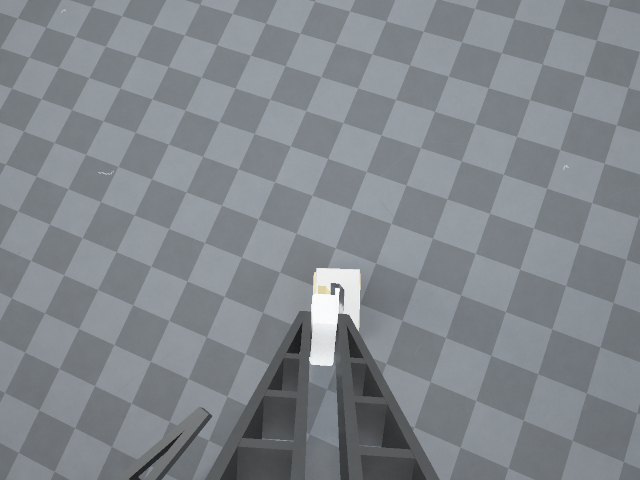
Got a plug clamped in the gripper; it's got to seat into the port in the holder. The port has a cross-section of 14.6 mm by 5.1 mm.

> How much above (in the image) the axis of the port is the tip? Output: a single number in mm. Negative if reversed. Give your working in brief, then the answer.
Tip at [322, 304], port at [336, 303]
Gap along the axis ≈ 5.3 mm
Pushed straight in, it lands at [323, 305]
Its miss has a component of 2.4 px down in the image
Scale that way ≈ 2.8 px/mm
Offset = 2.4 / 2.8 = 0.9 mm
So: -0.9
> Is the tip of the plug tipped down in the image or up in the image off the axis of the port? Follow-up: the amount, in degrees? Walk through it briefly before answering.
Tip at [322, 304]
20 mm back along its center line: [323, 331]
If it were straight, that would be at [320, 297]
The difference has a component of 33.3 px down in the image
At about 3.22 px/mm, that's 33.3 / 3.22 = 10.3 mm
Its back end leans asin(10.3 / 20) = 31° that way, so its tip points up in the image
So: Up, 31°
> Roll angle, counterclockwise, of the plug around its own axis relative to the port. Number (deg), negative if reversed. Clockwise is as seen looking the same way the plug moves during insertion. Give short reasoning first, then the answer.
Across its tip, its midline runs from [316, 303] to [329, 304]
Matched to the port, that would run from [316, 304] to [329, 304]
So it's rolled about 2° clockwise
So: -2
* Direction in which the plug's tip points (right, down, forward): [0.01, -0.29, 0.96]
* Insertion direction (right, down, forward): [0.04, 0.24, 0.97]
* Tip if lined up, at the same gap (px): [336, 301]
